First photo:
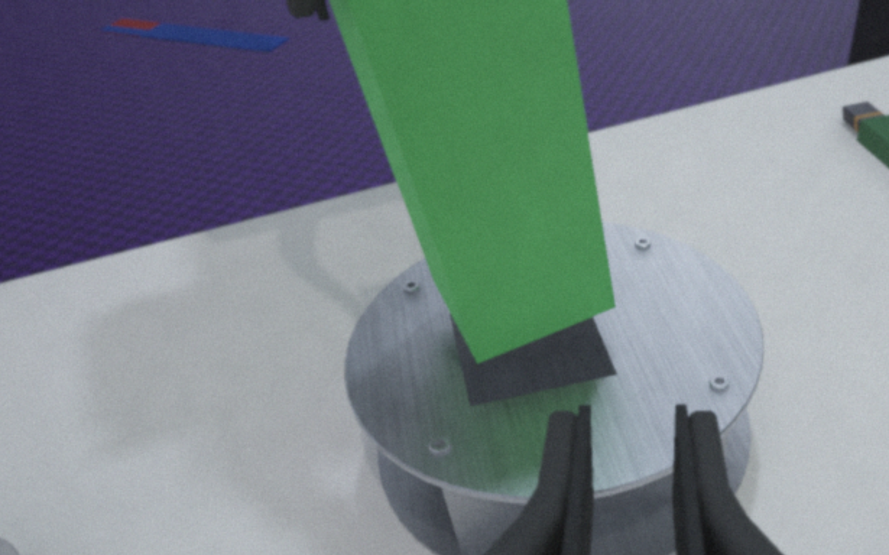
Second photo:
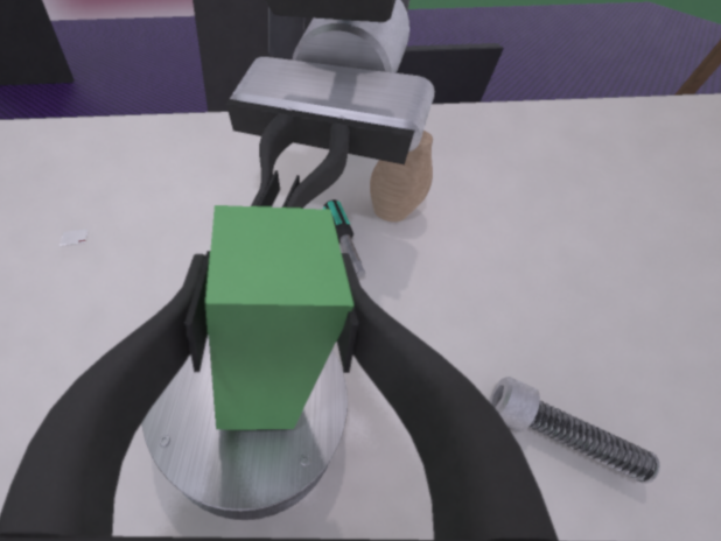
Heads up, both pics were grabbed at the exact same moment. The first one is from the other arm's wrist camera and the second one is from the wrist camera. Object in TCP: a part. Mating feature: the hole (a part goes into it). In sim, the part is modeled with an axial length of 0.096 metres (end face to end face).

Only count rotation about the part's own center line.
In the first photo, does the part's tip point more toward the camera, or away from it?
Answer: away
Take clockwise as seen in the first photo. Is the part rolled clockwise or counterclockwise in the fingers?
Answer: counterclockwise
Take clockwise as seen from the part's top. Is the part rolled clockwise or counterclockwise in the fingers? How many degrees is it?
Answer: counterclockwise, 3°
